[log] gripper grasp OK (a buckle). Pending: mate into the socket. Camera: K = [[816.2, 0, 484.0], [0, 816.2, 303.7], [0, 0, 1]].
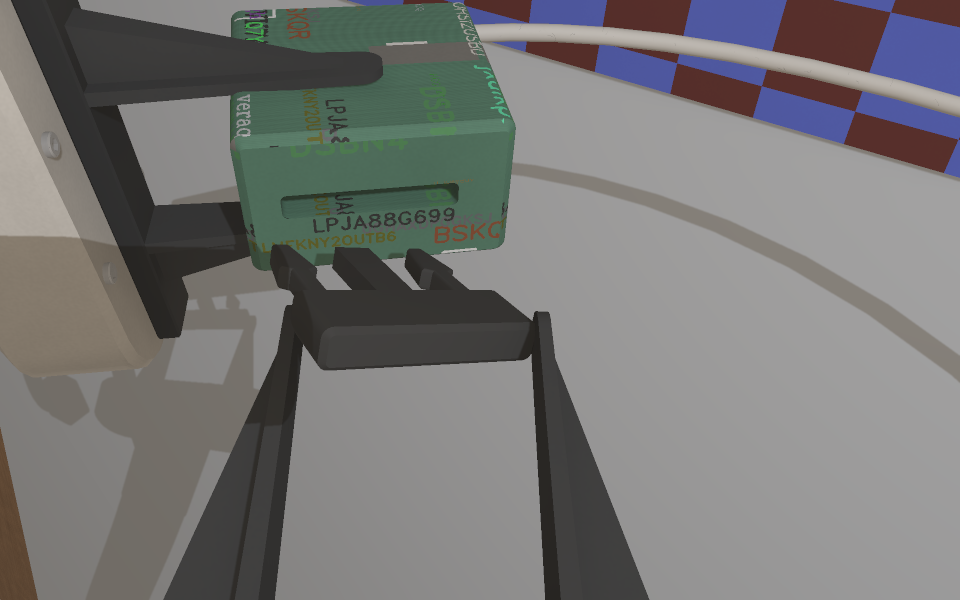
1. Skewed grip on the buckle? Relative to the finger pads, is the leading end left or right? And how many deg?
left, 25°
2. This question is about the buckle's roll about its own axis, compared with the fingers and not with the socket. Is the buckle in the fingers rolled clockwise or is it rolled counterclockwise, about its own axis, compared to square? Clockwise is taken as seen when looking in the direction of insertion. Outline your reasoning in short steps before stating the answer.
Across its leading end, its midline runs from [347, 267] to [351, 246]
Square in the fingers, that would run from [349, 267] to [349, 246]
So it's rolled about 10° clockwise
=> clockwise
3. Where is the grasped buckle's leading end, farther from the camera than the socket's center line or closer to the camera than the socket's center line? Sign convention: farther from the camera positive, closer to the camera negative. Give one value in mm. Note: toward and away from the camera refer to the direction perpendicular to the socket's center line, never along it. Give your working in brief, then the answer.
Leading end at [349, 256], socket at [371, 200]
Gap along the axis ≈ 13.0 mm
Pushed straight in, it lands at [343, 215]
Its miss has a component of 10.9 px farther from the camera
Scale that way ≈ 3.75 px/mm
Offset = 10.9 / 3.75 = 2.9 mm
=> +2.9
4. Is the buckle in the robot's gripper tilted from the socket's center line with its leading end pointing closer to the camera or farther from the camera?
farther
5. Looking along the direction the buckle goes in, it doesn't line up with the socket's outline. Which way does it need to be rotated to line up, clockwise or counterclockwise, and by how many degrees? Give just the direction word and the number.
counterclockwise 17
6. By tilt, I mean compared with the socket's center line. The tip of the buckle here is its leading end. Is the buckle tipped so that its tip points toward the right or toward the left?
Its tip points toward the left.
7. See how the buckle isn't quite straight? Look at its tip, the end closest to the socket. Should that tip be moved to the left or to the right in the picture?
Right
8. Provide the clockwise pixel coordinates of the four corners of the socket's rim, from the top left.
[279, 196], [459, 182], [458, 204], [282, 219]
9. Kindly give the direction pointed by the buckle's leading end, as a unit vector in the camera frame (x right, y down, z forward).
[-0.48, -0.41, 0.78]
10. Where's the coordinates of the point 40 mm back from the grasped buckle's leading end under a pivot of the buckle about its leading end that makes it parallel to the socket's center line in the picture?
[372, 418]
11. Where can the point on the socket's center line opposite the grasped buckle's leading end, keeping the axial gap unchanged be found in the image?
[379, 241]
